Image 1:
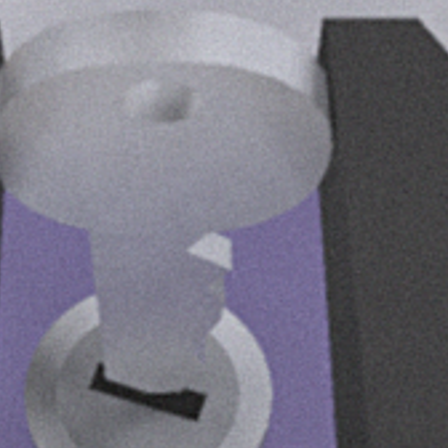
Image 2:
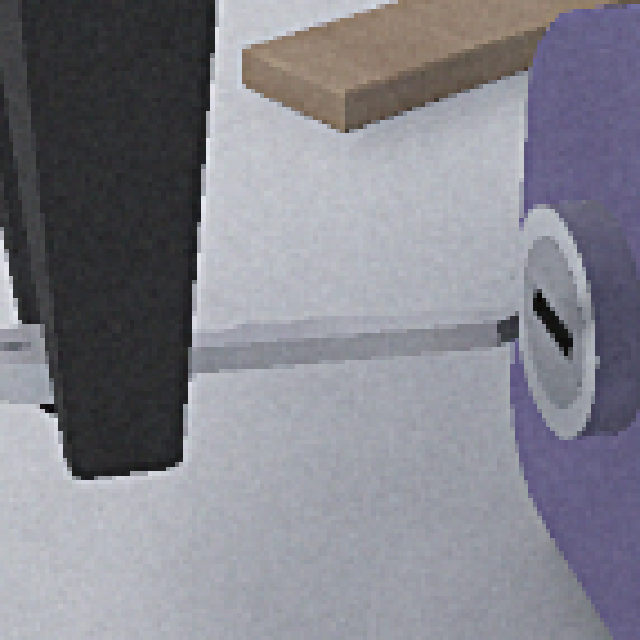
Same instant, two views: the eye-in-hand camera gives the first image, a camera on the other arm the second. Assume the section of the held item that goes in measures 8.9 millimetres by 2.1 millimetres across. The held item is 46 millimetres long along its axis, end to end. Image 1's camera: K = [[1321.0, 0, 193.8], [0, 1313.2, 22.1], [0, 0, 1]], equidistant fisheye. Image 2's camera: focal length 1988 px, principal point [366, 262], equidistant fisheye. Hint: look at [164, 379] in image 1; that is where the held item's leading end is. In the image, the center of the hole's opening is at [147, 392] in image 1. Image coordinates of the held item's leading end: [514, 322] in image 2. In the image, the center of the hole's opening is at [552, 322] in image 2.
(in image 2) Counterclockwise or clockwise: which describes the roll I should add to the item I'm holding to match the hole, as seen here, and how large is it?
Clockwise, 19°.

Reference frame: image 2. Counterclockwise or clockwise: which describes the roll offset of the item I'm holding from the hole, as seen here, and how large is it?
Counterclockwise, 19°.

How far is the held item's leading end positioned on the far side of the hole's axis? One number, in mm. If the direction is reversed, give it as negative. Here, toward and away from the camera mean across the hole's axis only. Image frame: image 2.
1.3

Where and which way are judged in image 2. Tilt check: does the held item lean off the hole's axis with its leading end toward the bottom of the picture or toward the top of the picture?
Down

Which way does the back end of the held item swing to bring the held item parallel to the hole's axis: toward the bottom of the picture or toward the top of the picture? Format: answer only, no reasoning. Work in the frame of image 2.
Down

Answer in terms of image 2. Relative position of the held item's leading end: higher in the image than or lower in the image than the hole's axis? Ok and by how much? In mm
0.4 mm higher

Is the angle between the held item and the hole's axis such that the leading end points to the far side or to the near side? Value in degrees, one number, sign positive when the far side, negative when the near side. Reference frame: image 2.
1

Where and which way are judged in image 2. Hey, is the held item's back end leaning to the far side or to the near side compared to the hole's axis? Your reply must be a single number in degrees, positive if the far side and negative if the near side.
-1
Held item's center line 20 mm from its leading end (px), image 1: [162, 269]
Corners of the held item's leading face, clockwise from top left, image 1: [147, 367], [180, 366], [181, 391], [147, 391]
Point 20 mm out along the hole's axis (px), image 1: [144, 278]
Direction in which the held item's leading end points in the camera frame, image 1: [-0.01, 0.60, 0.80]
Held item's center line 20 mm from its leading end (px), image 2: [284, 342]
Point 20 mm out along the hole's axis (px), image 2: [323, 351]
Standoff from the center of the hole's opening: 3.0 mm
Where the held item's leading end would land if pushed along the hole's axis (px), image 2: [547, 318]
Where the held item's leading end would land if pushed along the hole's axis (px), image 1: [164, 393]

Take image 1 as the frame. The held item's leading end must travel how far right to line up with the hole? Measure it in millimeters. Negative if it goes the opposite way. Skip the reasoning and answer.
-1.3

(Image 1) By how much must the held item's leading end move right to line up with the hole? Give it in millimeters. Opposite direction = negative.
-1.3
